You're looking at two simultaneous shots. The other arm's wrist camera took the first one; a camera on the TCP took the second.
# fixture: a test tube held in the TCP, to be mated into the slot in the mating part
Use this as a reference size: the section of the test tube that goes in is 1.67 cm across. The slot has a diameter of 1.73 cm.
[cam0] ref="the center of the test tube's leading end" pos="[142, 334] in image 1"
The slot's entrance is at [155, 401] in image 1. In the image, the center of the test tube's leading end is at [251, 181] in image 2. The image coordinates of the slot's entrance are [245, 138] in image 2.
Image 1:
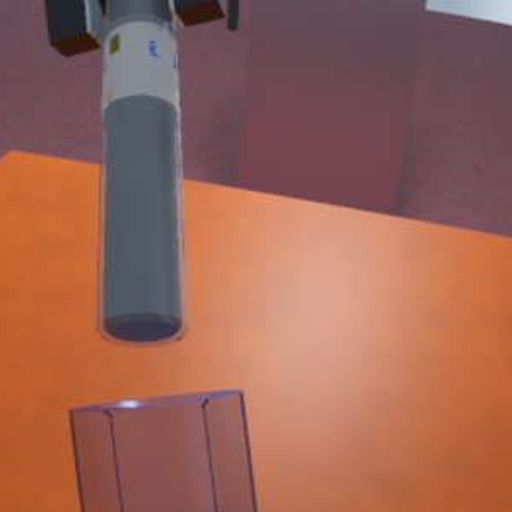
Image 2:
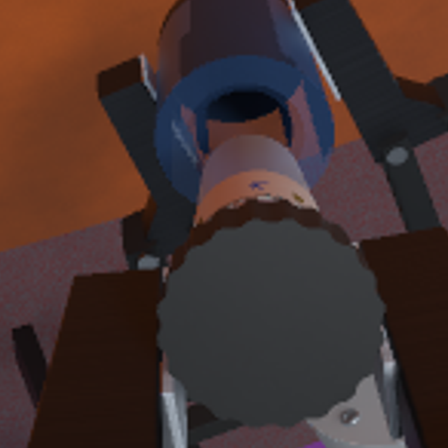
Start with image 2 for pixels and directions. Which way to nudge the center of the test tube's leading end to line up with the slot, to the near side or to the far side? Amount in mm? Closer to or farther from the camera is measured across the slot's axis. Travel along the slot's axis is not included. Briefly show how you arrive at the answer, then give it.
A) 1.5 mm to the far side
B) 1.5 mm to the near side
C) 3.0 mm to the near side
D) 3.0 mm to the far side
Image 2: tip at [251, 181], slot at [245, 138]
Image 1: tip at [142, 334], slot at [155, 401]
Let g be the gap along the axis, d the offset away from image 2's camera, and s the offset to the right in image 2
s ≈ -0.1 mm
In image 2 it looks 7.6 mm out along the axis: 0.4 g + 0.91 d = 7.6
In image 1 it looks 12.1 mm out along the axis: 1.0 g - 0.05 d - 0.02 s = 12.1
Solving: g = 12.2 mm, d = 3.0 mm
Final answer: C

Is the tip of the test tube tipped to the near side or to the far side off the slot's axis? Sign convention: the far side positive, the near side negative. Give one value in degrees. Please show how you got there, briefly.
If it were straight, the test tube would be seen about 26° from end-on
It's seen about 8° from end-on
Its back end leans 26 - 8 = 18° to the near side, so its tip points to the far side
Final answer: 18

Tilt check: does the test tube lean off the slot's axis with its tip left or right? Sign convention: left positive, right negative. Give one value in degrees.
0

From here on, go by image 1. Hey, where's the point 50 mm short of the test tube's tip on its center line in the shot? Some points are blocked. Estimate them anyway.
[140, 111]

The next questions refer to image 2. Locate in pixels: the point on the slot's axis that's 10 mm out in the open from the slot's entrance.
[248, 161]

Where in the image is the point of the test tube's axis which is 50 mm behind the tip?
[258, 235]

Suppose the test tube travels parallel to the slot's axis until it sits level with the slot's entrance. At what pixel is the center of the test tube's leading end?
[247, 152]

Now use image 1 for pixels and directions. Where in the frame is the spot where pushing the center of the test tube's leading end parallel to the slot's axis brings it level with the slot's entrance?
[150, 402]

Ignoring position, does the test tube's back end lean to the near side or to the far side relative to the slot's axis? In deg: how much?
far side, 17°
